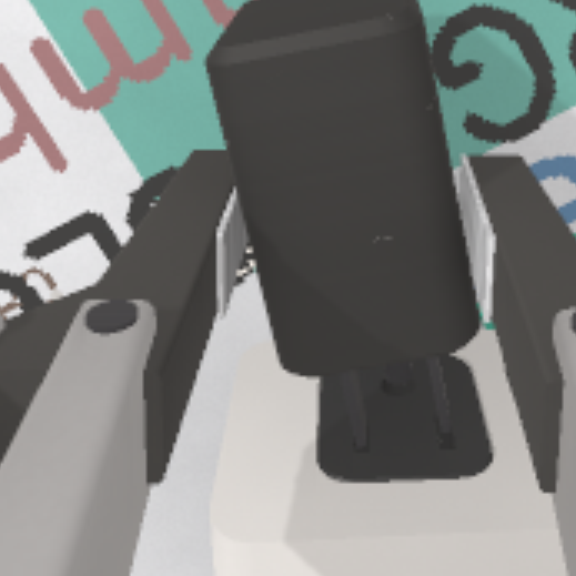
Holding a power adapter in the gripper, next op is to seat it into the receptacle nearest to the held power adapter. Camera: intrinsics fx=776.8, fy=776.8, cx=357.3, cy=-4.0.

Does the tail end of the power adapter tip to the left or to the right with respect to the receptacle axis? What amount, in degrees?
Left, 9°
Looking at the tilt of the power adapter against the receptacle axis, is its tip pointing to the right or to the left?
Right
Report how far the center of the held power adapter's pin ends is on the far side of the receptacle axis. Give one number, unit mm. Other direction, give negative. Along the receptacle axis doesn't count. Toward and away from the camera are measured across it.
-1.1
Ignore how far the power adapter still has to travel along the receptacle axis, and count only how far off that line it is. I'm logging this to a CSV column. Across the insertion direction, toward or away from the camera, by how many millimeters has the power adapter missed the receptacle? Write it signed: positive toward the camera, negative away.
1.1
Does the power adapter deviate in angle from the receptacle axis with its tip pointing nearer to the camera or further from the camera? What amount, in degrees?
Further, 1°
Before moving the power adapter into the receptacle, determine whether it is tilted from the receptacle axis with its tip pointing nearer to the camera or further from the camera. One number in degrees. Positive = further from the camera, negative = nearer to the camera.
+1
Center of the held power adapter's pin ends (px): (401, 401)
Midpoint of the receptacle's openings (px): (400, 409)
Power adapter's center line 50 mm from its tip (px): (337, 103)
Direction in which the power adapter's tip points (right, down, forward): [0.20, 0.96, 0.19]
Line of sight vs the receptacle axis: 52°
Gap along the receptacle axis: 2.3 mm
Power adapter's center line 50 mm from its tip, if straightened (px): (393, 95)
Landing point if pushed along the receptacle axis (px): (402, 414)
